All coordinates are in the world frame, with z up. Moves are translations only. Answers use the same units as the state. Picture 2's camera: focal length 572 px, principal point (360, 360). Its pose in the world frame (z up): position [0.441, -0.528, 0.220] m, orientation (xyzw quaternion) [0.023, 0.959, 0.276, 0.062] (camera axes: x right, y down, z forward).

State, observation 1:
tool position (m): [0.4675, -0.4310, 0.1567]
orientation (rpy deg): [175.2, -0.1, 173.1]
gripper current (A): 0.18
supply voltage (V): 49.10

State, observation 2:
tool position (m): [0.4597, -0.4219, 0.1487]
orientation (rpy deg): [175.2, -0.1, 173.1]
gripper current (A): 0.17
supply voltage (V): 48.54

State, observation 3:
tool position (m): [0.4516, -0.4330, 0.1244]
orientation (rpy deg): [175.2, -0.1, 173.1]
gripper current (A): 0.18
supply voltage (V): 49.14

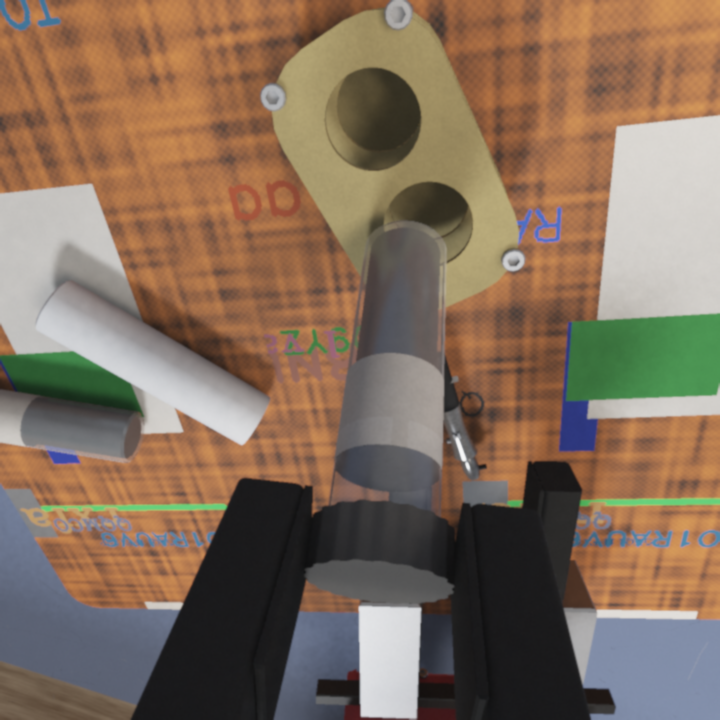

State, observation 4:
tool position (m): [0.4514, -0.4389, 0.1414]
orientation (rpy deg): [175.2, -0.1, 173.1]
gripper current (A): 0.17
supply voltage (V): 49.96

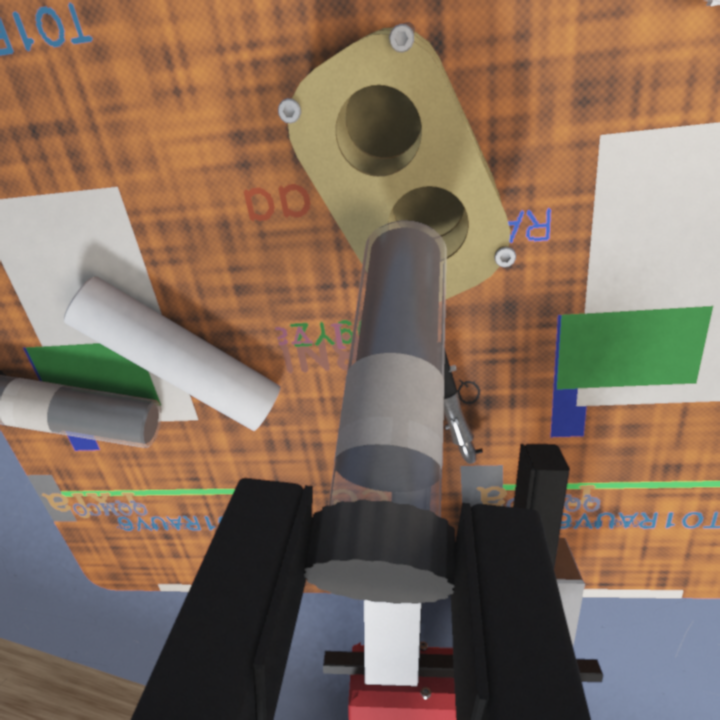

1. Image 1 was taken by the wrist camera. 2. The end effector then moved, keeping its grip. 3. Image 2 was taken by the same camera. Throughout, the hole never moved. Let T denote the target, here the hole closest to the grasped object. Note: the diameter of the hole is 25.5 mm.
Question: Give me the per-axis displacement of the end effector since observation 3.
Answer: [-0.0002, -0.0059, 0.0170]

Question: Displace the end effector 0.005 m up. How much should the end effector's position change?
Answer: [0.0000, 0.0000, 0.0050]

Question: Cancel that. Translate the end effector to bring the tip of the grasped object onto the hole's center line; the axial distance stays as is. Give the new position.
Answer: [0.4452, -0.4383, 0.1414]
